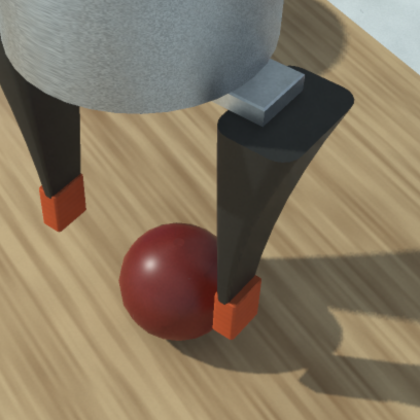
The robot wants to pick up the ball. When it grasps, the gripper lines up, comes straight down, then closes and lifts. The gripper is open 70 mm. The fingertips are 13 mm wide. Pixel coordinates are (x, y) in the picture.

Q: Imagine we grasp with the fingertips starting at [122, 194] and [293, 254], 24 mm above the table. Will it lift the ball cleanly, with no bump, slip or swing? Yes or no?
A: No
